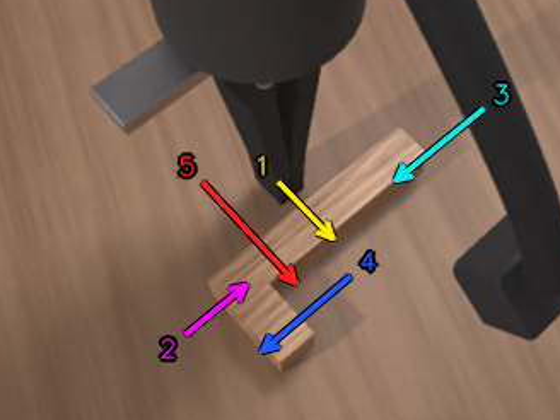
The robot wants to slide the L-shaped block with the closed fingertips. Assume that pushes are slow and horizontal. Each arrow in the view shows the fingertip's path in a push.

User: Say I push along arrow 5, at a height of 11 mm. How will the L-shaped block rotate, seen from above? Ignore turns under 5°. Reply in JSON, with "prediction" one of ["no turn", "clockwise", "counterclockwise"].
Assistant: {"prediction": "counterclockwise"}
